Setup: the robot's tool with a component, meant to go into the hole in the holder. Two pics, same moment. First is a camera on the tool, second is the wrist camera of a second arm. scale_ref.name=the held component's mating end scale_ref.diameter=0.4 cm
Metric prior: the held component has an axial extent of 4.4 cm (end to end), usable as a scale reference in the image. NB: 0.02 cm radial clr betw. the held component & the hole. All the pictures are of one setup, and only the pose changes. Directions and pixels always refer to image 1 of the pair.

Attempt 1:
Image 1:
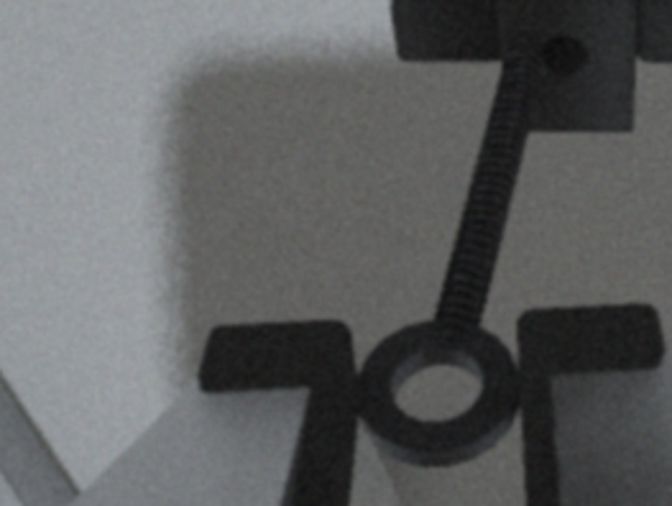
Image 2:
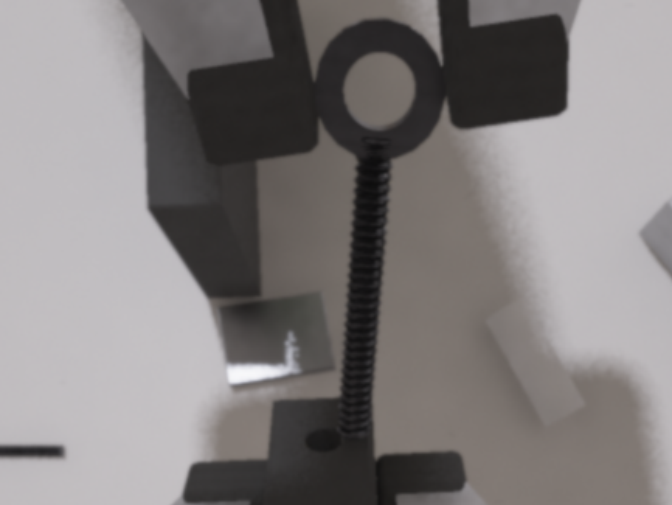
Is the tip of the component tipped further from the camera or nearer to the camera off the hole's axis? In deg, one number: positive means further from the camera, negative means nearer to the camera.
-11

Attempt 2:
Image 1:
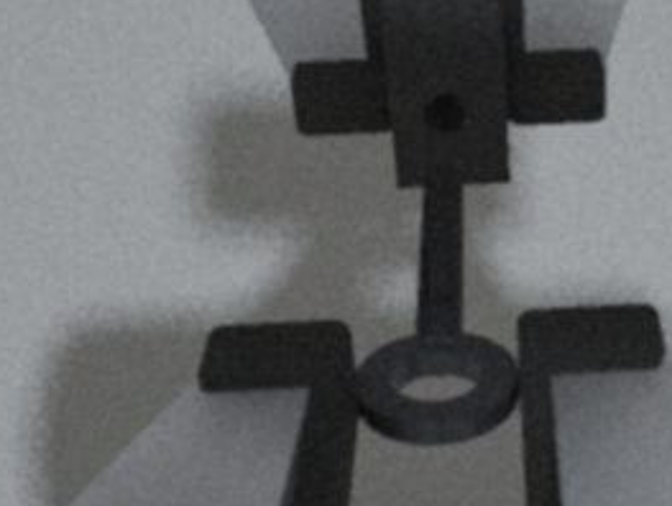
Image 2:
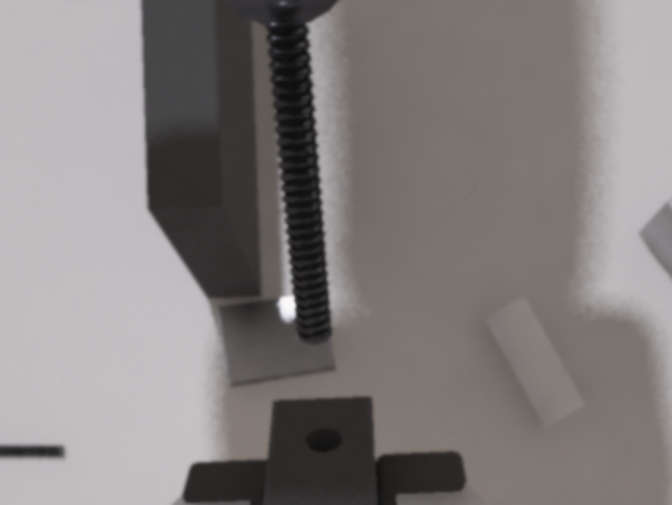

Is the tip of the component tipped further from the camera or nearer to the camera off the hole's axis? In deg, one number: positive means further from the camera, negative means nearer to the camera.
0

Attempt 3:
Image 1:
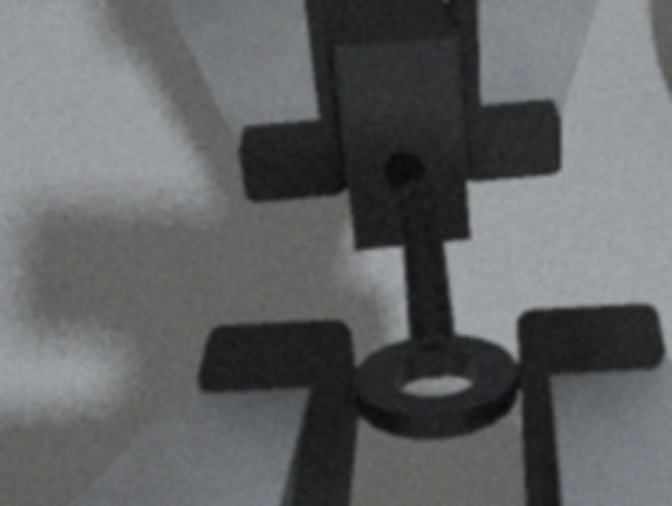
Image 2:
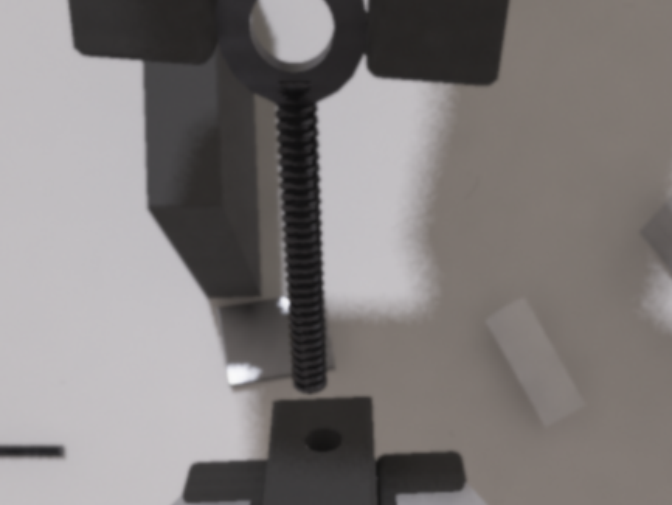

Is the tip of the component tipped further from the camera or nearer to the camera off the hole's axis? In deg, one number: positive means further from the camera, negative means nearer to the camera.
+1
